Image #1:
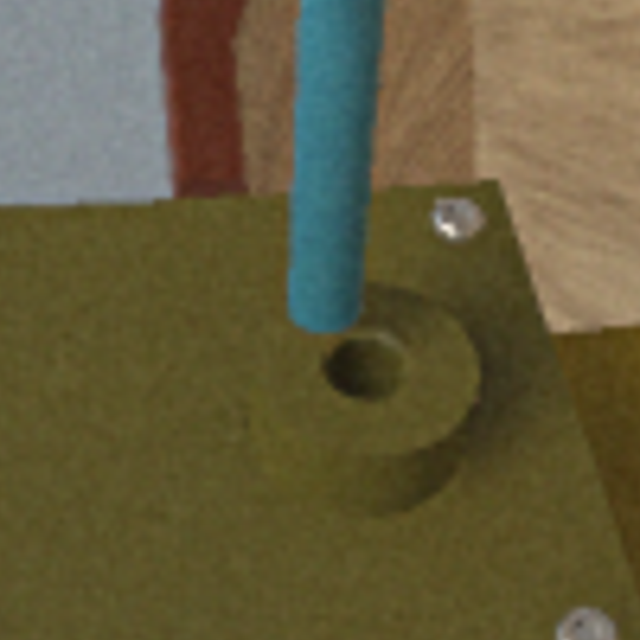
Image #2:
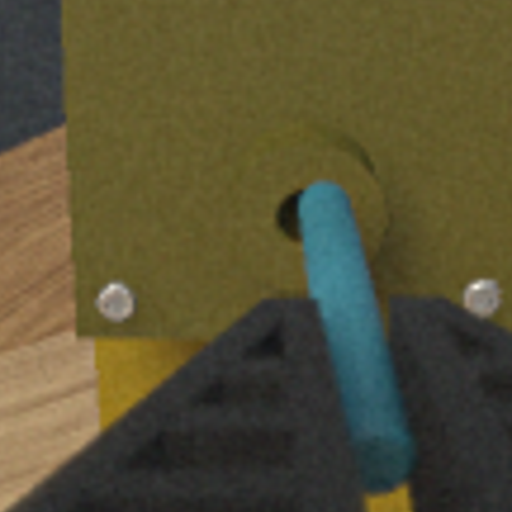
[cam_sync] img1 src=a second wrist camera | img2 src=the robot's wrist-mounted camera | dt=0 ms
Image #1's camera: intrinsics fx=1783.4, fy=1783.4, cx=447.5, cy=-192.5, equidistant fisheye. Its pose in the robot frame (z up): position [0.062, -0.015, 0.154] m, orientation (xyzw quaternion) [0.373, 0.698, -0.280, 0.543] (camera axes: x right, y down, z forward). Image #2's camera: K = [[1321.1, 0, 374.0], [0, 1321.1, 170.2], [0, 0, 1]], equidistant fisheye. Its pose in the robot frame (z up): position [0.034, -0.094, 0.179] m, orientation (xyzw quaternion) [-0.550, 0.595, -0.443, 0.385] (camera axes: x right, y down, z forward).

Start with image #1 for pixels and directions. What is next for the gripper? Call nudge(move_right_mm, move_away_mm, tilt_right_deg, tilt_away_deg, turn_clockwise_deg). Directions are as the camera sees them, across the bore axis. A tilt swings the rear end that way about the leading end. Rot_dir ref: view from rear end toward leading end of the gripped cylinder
nudge(4.0, -0.5, 3, 1, 0)
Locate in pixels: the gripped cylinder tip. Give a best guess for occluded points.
(324, 311)
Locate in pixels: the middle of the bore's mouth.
(366, 364)
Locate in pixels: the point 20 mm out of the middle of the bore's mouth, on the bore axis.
(393, 199)
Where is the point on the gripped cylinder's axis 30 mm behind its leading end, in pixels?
(341, 34)
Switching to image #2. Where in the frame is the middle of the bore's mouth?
(307, 219)
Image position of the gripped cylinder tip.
(324, 205)
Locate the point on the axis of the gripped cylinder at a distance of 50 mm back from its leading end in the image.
(362, 396)
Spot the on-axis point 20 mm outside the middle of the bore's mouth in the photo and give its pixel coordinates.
(317, 287)
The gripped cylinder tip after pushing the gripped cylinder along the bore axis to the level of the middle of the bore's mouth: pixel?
(321, 189)
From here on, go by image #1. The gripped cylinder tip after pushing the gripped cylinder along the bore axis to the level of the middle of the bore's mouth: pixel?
(319, 353)
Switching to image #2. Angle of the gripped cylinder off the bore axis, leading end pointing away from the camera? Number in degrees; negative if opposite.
3
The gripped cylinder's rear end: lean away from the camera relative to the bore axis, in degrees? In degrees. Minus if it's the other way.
-3
